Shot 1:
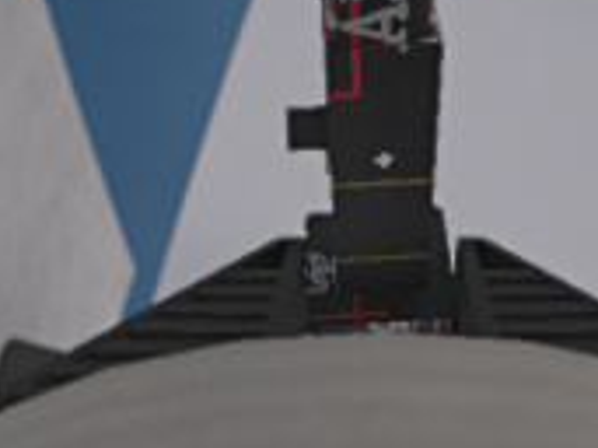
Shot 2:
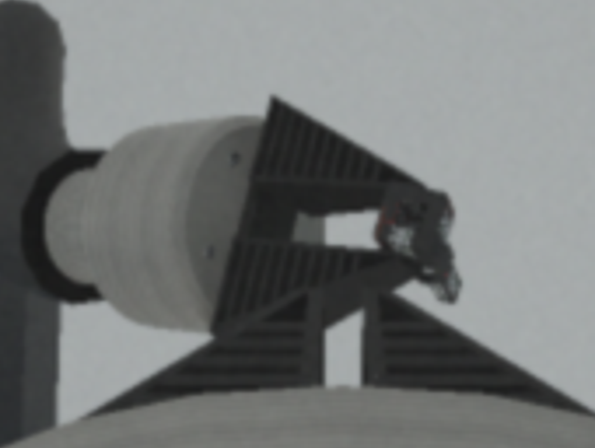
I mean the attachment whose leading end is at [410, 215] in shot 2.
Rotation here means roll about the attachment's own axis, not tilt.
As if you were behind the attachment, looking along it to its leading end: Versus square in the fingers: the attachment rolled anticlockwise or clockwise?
Anticlockwise
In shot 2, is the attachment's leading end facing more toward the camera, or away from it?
Toward
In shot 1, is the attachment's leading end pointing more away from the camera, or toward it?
Away
